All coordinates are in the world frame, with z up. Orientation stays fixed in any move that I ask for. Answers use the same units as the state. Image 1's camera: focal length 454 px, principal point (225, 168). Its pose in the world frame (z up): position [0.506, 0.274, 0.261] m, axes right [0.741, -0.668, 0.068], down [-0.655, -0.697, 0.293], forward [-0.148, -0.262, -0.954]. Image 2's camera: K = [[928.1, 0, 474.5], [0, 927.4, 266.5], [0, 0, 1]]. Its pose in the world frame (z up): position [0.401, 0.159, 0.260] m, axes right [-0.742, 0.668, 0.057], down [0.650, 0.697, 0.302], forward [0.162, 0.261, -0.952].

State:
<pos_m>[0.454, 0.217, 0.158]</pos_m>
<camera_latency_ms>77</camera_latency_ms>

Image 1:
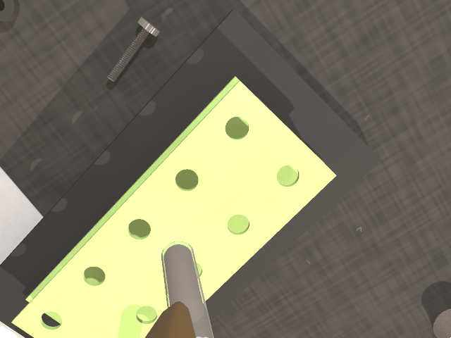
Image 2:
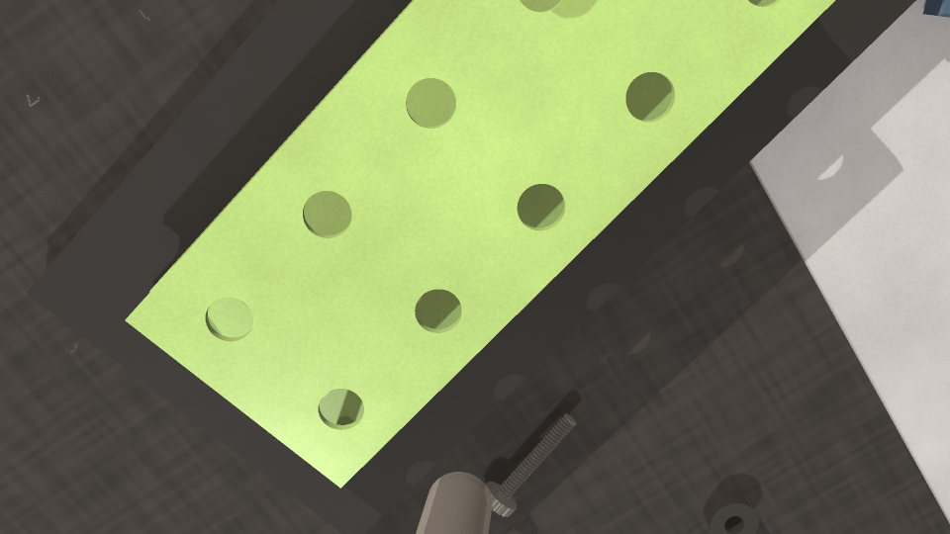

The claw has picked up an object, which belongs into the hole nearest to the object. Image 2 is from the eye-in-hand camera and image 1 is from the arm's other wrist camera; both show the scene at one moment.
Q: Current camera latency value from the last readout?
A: 77 ms

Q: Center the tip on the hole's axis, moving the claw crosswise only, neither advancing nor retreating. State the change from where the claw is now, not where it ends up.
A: [0.000, -0.003, 0.000]
